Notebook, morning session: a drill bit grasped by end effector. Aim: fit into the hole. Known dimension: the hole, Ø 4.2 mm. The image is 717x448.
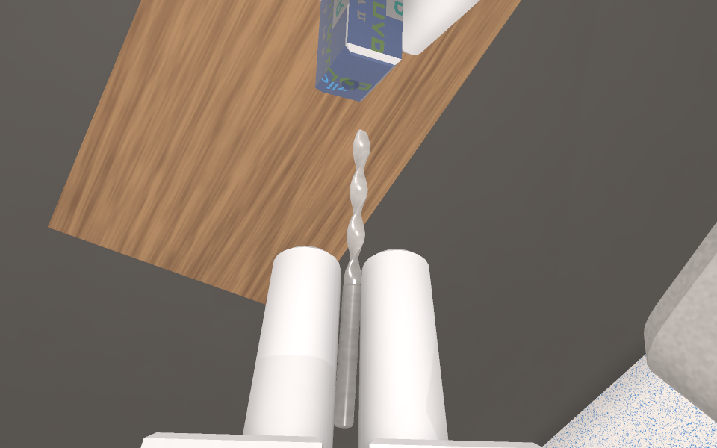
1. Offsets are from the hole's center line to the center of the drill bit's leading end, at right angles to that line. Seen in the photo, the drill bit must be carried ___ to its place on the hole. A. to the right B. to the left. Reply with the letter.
B
